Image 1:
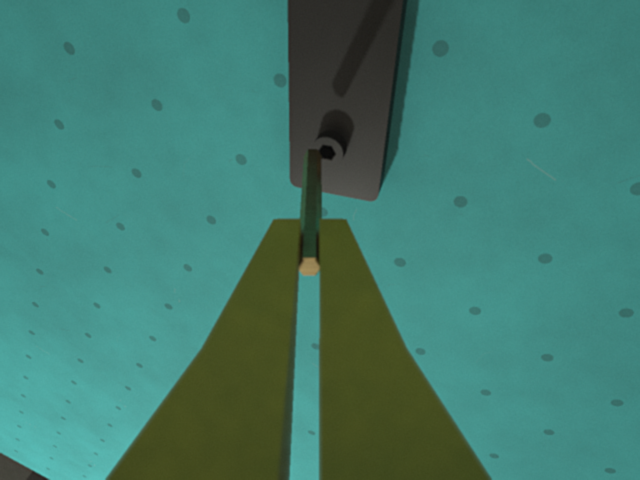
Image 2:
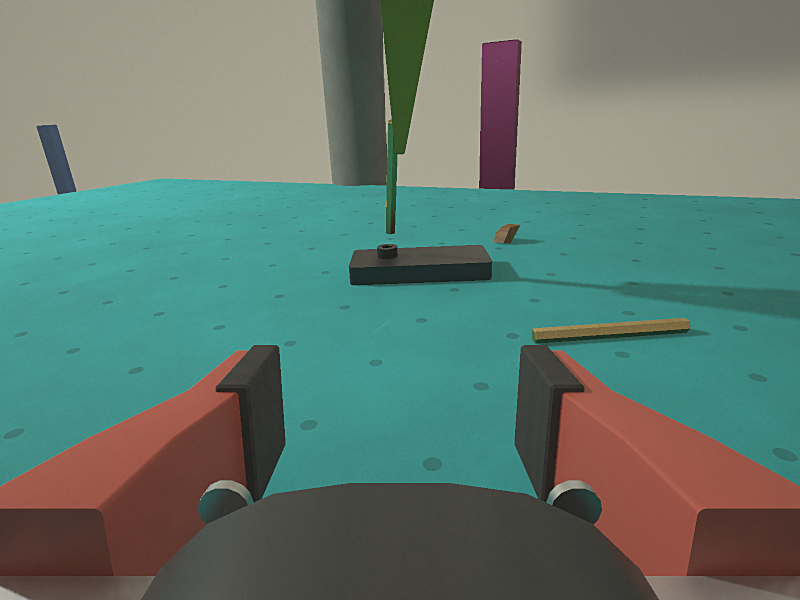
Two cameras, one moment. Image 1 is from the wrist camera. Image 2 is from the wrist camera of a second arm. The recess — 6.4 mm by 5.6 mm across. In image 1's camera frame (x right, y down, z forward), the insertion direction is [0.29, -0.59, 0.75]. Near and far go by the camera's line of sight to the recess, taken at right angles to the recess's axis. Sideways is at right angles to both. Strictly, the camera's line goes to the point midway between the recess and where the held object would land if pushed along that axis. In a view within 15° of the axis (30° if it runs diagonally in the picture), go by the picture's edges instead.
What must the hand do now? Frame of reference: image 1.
Swing the held driver bit's tail end 13° left and 12° to the far side, pivoting on its leading end. Roll it 2° clockwise, as seen from its tail end. Shift the held driver bit 4 mm right and 1 mm to the far side. Then slide it straight in.
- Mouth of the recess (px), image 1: (326,152)
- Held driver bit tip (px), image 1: (312,155)
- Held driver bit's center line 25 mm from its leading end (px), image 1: (311,190)
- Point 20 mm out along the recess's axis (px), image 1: (309,180)
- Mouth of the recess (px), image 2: (387,246)
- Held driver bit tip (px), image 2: (390,232)
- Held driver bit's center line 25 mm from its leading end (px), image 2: (391,192)
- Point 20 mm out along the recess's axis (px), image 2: (385,212)
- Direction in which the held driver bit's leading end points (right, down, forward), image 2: [-0.04, 0.78, 0.63]
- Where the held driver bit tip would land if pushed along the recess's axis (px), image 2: (390,245)
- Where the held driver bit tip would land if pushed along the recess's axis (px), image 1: (319,145)

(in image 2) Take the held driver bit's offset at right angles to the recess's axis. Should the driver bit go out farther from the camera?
No

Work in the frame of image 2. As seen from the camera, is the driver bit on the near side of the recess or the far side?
far
